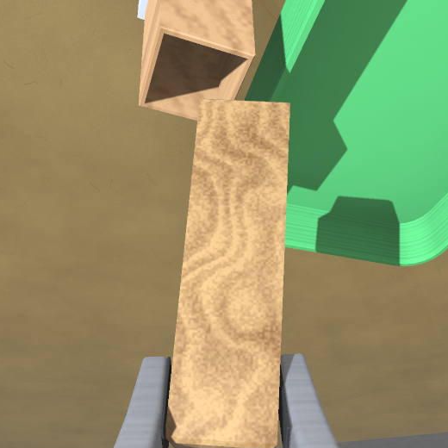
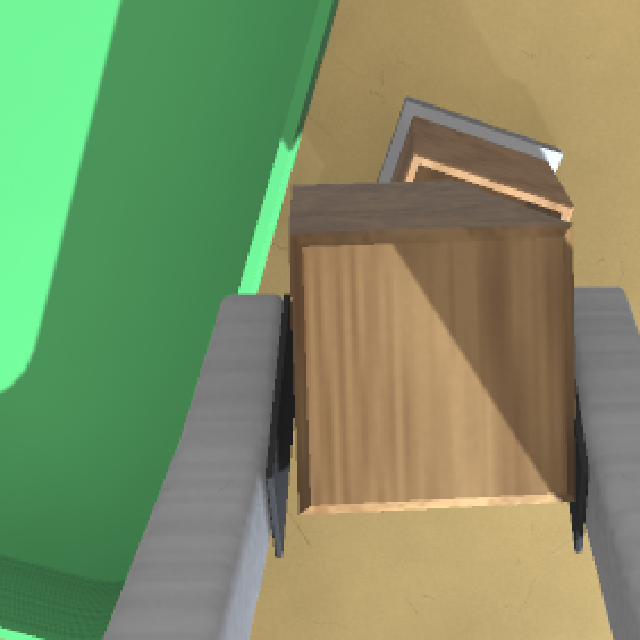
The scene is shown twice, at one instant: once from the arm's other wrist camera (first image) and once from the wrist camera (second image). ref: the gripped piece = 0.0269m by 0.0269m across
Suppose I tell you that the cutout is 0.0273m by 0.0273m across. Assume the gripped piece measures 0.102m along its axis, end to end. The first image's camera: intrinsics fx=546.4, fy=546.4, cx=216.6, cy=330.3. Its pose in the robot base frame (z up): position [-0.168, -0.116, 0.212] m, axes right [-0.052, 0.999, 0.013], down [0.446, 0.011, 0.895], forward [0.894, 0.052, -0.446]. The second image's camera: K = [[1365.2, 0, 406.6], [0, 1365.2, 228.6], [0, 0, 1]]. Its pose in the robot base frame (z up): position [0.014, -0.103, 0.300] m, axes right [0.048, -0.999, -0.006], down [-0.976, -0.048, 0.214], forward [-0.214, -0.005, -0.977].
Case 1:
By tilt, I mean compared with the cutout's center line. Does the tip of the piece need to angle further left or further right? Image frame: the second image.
Further right
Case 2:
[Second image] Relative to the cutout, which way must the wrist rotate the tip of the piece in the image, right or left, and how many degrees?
Right, 5 degrees
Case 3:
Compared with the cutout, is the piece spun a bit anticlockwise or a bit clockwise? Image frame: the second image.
anticlockwise
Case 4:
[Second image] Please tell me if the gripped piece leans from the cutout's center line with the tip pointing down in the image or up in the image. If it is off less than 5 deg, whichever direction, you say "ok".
down
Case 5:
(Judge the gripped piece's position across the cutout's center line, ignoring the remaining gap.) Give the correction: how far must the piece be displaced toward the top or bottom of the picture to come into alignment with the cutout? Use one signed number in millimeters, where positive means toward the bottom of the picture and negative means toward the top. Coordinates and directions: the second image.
+3.5 mm
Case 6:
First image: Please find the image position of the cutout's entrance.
(194, 82)
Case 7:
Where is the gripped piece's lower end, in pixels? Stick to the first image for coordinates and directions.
(244, 128)
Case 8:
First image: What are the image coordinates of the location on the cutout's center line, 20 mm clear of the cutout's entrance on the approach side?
(193, 126)
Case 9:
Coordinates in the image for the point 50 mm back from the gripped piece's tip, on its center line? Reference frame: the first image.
(234, 269)
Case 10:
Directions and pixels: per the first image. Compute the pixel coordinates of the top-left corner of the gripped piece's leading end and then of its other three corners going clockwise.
(204, 98), (285, 102), (279, 153), (207, 150)
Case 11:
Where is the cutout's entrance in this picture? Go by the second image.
(465, 258)
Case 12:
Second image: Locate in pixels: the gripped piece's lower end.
(374, 261)
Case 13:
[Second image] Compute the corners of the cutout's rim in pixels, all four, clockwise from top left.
(418, 164), (562, 212), (510, 350), (370, 303)
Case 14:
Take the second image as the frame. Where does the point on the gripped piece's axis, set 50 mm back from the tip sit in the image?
(396, 300)
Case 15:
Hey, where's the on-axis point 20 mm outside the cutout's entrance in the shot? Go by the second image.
(469, 286)
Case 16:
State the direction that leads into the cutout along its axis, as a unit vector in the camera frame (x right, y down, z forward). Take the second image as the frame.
[0.01, -0.21, 0.98]
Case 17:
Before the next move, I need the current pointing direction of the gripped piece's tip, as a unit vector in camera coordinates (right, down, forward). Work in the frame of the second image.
[-0.08, -0.08, 0.99]
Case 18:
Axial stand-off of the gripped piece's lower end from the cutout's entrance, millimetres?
17.0 mm
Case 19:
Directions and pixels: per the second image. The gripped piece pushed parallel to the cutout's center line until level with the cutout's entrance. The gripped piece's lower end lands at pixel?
(377, 239)
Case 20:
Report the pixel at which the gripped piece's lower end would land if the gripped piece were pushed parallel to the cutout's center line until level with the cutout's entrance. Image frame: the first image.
(242, 90)
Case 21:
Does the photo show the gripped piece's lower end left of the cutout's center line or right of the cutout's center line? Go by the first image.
right
